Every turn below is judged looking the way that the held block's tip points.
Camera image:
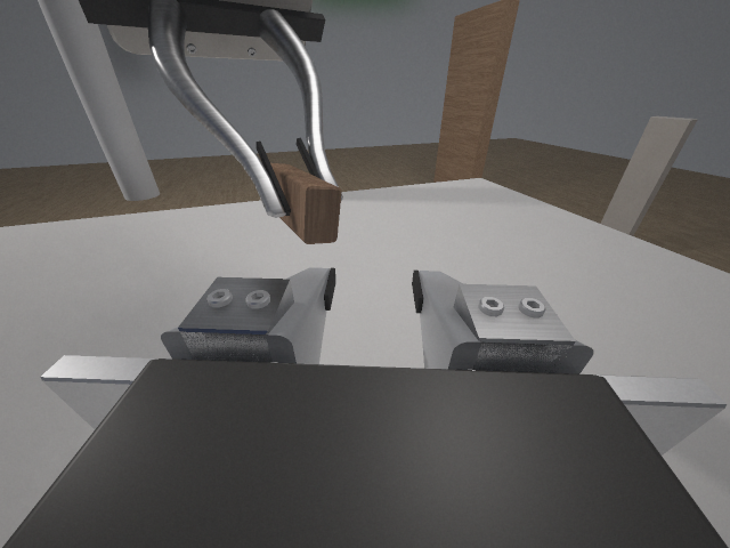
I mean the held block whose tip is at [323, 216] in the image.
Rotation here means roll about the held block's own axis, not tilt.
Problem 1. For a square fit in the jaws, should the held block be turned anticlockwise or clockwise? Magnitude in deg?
Clockwise, 10.3°

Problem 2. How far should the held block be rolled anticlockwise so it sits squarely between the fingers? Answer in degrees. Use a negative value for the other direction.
-10.3
